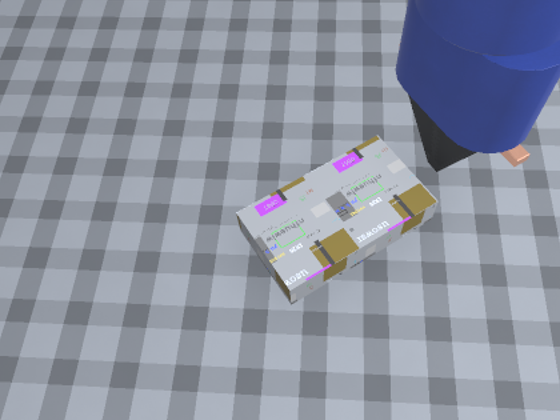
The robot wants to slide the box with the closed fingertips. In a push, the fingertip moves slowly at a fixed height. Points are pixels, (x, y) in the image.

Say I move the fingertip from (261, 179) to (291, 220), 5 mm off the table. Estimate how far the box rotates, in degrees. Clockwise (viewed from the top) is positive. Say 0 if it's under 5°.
-18
